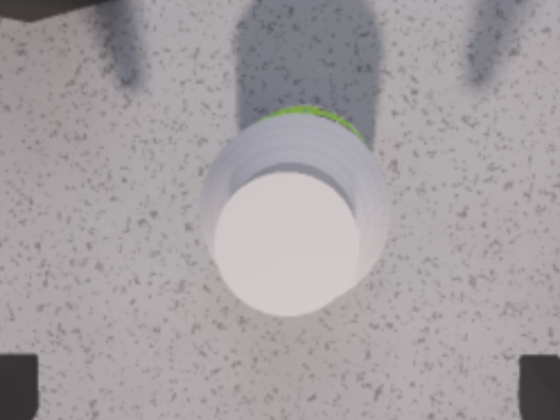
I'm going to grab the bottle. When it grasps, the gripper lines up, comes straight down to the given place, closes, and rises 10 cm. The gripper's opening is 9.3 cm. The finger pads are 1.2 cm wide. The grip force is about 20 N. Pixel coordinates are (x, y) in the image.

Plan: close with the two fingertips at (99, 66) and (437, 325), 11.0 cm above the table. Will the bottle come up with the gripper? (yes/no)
yes
